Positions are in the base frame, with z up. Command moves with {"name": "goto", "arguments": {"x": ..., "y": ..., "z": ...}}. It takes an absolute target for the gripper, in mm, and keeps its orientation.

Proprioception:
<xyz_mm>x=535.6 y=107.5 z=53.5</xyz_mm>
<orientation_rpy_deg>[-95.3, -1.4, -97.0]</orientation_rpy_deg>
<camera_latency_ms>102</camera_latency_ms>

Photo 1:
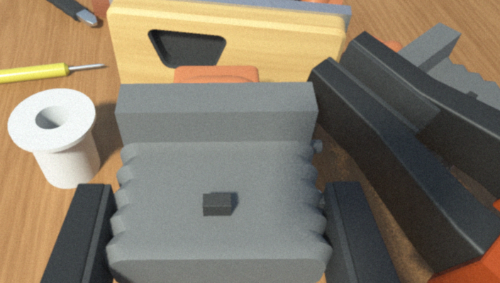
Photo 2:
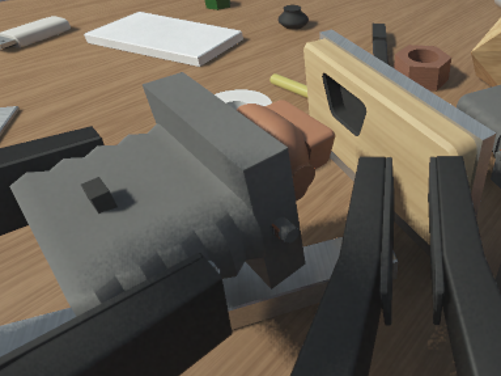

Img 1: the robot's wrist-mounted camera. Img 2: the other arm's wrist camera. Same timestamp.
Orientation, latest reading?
[-95.3, -1.4, -97.0]
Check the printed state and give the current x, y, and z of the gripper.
x=535.6 y=107.5 z=53.5
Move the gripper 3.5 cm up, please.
{"name": "goto", "arguments": {"x": 535.6, "y": 107.5, "z": 88.5}}
